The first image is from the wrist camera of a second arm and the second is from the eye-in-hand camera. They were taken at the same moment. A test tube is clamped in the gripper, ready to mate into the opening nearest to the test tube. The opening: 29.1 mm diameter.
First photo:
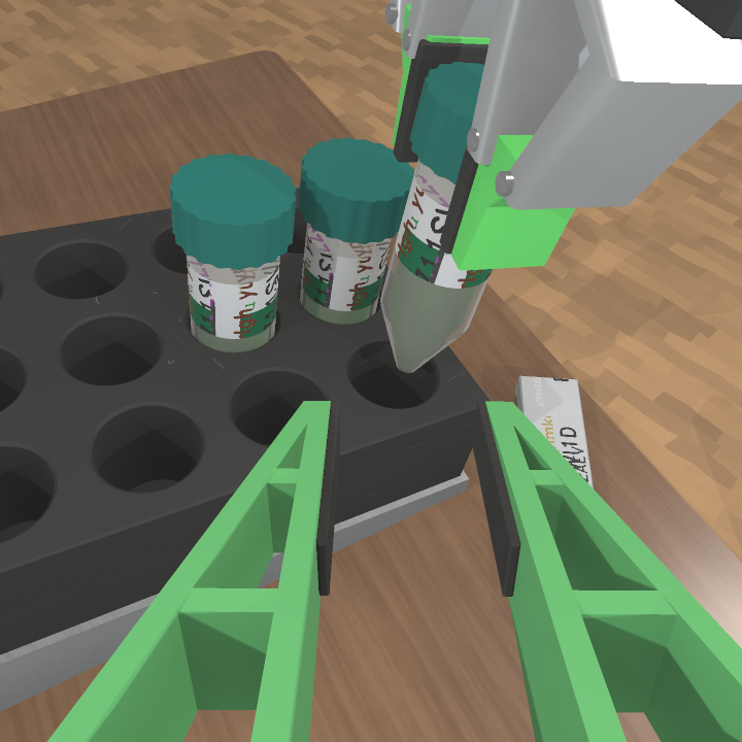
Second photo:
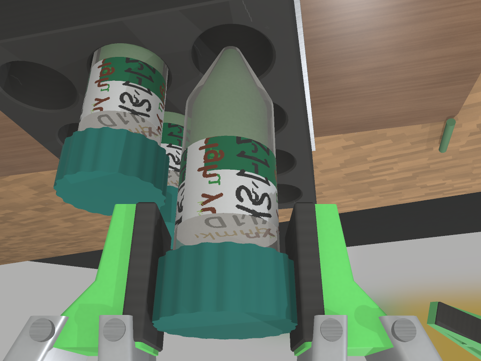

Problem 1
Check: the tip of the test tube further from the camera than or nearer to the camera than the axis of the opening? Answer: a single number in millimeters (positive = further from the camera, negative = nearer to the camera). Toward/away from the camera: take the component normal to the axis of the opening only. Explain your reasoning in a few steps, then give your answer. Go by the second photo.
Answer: The second photo: leading end at (231, 53), opening at (232, 58)
The first photo: leading end at (406, 365), opening at (392, 371)
Let g be the gap along the axis, d the offset away from the second photo's camera, and s the offset to the right in the second photo
s ≈ -0.5 mm
In the second photo it looks -1.5 mm out along the axis: 0.72 g + 0.69 d = -1.5
In the first photo it looks 3.1 mm out along the axis: 0.68 g - 0.32 d - 0.65 s = 3.1
Solving: g = 2.1 mm, d = -4.3 mm
Answer: -4.3

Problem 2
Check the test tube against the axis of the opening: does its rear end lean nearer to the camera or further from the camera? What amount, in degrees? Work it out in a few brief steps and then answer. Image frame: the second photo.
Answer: If it were straight, the test tube would be seen about 46° from end-on
It's seen about 43° from end-on
Its rear end leans 46 - 43 = 3° nearer to the camera, so its leading end points further from the camera
Answer: 3° nearer

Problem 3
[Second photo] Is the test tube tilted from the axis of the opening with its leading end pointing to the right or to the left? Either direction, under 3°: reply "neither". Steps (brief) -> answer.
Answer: Leading end at (231, 53)
50 mm back along its center line: (228, 180)
If it were straight, that would be at (229, 184)
The difference has a component of 1.2 px to the left
At about 3.51 px/mm, that's 1.2 / 3.51 = 0.3 mm
Its rear end leans asin(0.3 / 50) = 0° that way
Answer: neither

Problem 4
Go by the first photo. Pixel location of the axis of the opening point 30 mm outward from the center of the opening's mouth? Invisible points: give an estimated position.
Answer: (410, 302)

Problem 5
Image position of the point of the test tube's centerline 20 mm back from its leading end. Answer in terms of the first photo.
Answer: (421, 319)

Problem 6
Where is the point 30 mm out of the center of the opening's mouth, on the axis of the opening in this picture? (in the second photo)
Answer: (231, 129)

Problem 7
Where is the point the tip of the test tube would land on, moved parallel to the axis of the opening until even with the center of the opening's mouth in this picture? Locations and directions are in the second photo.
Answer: (231, 49)

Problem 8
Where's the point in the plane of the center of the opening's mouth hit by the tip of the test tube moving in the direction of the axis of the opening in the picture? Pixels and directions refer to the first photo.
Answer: (405, 369)

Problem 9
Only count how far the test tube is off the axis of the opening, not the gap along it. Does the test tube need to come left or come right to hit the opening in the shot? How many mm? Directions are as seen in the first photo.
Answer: Left, 3.6 mm

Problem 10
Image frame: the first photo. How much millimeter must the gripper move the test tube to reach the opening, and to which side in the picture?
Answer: 3.6 mm to the left
